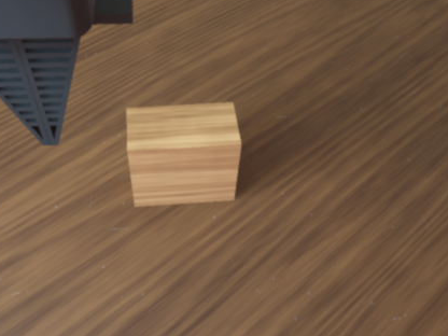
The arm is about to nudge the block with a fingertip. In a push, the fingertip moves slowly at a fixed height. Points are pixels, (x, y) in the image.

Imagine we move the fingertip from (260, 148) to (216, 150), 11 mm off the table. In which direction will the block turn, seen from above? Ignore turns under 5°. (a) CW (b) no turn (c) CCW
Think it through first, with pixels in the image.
In the image, it goes mostly left.
The center of mass is at (182, 155). Projected to the push's height, it's at (182, 172).
The push's line passes above the center of mass.
Pushing left, above the center of mass, turns it counterclockwise.
Answer: c
